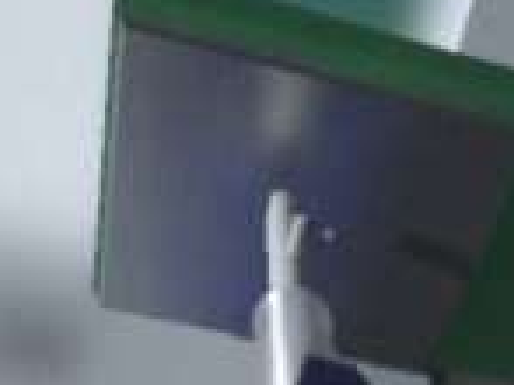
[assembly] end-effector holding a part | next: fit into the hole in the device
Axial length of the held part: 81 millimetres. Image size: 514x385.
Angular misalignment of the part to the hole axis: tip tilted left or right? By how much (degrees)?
left, 3 degrees
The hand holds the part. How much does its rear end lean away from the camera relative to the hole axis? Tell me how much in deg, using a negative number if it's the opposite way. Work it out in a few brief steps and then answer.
If it were straight, the part would be seen about 26° from end-on
It's seen about 22° from end-on
Its rear end leans 26 - 22 = 4° towards the camera, so its tip points away from the camera
Answer: -4
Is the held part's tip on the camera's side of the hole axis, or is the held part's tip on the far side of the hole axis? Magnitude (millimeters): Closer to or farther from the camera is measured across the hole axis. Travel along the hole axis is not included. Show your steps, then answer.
Tip at (280, 201), hole at (300, 227)
Gap along the axis ≈ 6.2 mm
Pushed straight in, it lands at (281, 183)
Its miss has a component of 43.1 px towards the camera
Scale that way ≈ 5.67 px/mm
Offset = 43.1 / 5.67 = 7.6 mm
Answer: camera's side, 7.6 mm
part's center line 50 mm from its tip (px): (296, 376)
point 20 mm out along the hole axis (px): (300, 291)
